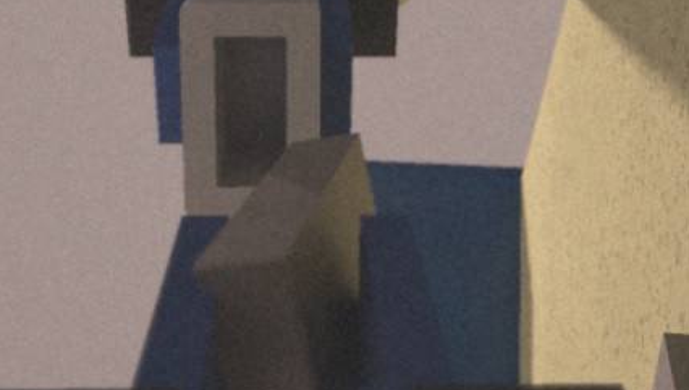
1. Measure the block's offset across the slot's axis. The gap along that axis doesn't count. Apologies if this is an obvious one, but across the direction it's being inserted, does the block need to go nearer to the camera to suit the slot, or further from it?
nearer
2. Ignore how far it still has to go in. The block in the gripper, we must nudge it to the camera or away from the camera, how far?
To the camera, 8.8 mm.
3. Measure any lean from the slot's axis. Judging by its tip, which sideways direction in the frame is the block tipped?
Right
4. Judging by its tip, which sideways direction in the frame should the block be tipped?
Left
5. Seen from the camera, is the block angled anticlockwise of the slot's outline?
Yes
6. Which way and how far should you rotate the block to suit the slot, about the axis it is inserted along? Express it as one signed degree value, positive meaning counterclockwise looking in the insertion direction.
-12°
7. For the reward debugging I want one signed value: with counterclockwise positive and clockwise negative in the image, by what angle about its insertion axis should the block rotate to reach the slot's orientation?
-12°
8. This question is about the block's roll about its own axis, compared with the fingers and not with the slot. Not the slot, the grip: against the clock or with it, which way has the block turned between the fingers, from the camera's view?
against
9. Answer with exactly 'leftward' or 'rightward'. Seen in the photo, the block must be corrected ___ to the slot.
leftward
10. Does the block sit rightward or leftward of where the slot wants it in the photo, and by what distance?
Rightward, 13.0 mm
